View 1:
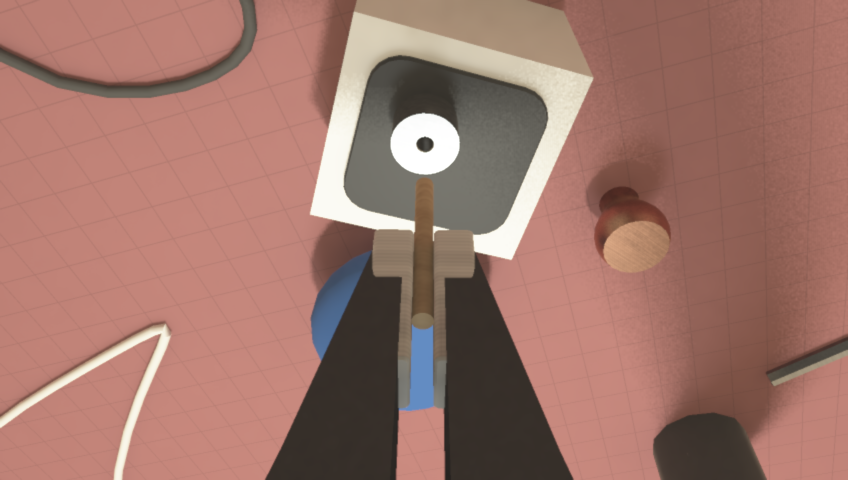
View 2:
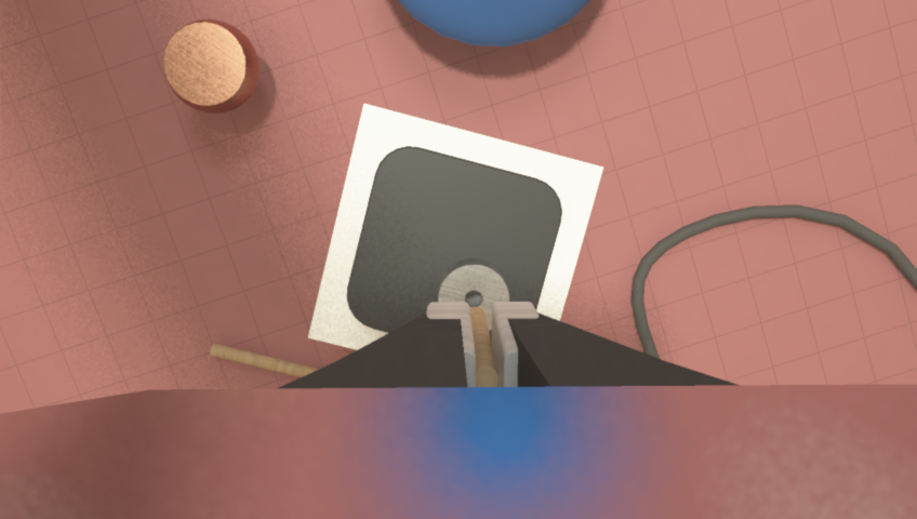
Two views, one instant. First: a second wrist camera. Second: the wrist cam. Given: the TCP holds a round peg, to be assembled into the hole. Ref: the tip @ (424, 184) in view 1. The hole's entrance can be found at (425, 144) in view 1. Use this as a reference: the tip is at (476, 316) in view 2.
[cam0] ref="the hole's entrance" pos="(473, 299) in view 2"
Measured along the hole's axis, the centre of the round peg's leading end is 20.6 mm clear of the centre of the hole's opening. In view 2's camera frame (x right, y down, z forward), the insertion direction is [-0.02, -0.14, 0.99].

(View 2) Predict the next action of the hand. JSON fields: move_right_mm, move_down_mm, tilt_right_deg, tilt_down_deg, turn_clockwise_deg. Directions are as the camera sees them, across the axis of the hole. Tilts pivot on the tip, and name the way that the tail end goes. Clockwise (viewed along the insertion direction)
{"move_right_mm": 0.0, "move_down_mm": 0.0, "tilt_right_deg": 0, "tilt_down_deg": 0, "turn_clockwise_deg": 0}
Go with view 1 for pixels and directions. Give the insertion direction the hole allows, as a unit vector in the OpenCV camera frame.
[0.00, -0.60, 0.80]
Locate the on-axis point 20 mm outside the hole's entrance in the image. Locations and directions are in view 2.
(476, 315)
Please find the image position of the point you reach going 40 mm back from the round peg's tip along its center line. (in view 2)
(483, 363)
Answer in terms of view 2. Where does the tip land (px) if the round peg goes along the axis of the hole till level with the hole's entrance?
(473, 299)
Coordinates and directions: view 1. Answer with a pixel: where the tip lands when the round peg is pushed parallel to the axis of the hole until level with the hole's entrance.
(425, 144)
